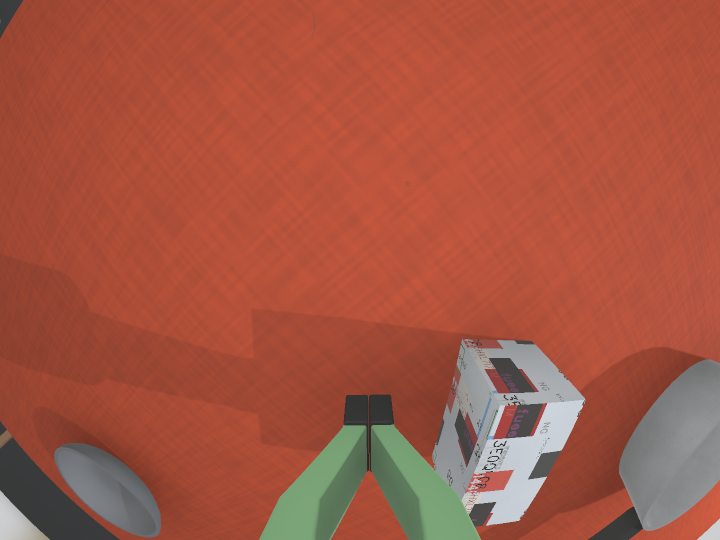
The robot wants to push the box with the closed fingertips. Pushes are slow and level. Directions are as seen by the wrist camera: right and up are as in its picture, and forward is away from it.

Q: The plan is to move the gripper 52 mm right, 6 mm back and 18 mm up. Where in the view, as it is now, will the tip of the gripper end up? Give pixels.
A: [504, 376]

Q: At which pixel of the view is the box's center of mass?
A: [495, 436]

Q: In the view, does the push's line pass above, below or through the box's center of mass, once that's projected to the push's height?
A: Above it

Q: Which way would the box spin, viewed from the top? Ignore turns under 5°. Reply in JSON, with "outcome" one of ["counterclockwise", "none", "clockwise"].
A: {"outcome": "clockwise"}

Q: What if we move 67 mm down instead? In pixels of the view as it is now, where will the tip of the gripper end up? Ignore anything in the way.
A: [367, 538]

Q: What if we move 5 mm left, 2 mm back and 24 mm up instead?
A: [355, 365]

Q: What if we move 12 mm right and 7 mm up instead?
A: [398, 404]
